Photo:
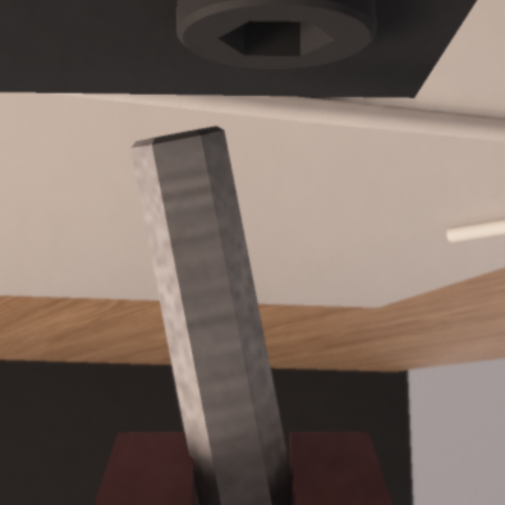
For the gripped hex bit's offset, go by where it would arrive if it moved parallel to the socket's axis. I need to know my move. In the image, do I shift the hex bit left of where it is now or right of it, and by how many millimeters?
Right of it, 7 mm
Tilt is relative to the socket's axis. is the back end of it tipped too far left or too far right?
right
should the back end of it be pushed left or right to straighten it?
left
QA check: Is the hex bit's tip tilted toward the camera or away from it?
The tip is tilted 17° toward the camera.
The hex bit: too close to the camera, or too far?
Too far
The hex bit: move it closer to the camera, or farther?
Closer
